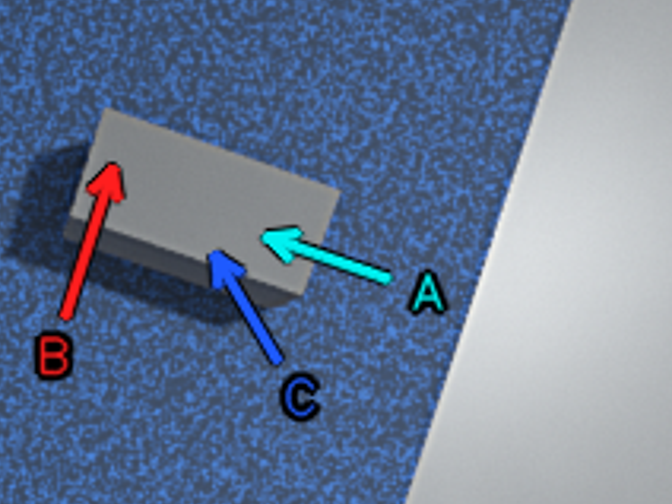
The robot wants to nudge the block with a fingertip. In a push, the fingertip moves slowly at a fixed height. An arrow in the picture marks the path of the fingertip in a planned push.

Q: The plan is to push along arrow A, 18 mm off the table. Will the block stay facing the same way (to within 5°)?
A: Yes
